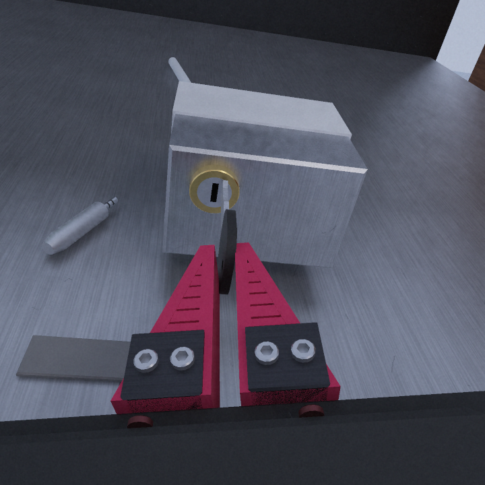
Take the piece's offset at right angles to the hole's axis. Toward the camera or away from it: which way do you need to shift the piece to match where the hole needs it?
Away
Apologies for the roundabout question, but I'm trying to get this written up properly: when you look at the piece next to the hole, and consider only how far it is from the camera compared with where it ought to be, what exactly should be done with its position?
Move it farther from the camera
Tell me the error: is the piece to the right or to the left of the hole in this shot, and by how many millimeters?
To the right, 4.0 millimeters
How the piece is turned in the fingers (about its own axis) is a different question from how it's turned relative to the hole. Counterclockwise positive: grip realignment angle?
+12°
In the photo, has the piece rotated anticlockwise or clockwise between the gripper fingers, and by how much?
It has rotated 12° clockwise between the fingers.
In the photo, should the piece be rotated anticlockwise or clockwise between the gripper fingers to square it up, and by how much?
It should be rotated 12° anticlockwise between the fingers.
